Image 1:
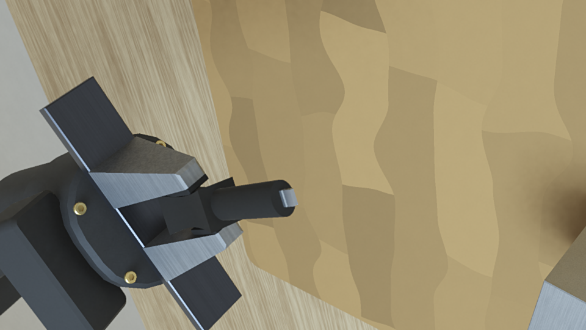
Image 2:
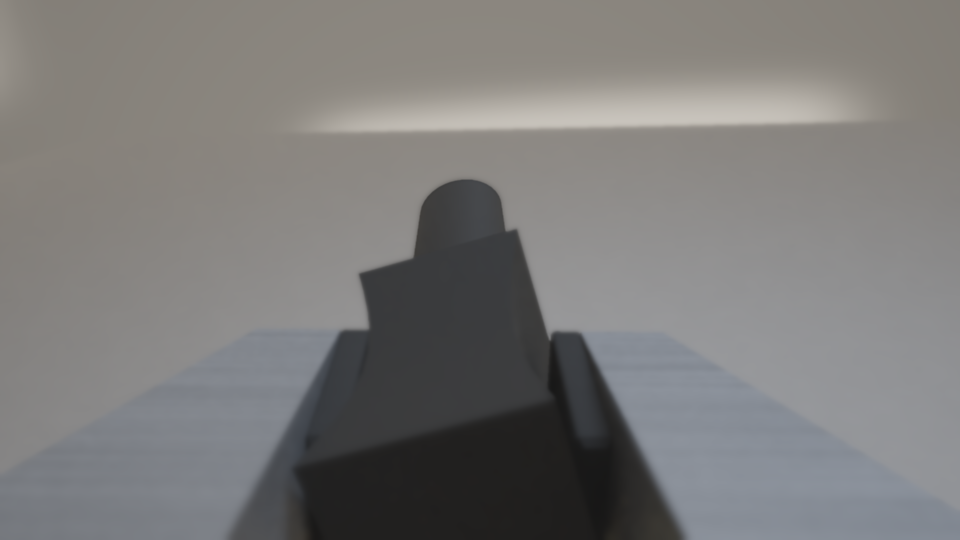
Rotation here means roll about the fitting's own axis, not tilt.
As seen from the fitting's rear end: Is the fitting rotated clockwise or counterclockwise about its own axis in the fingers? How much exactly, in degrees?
Counterclockwise, 17°
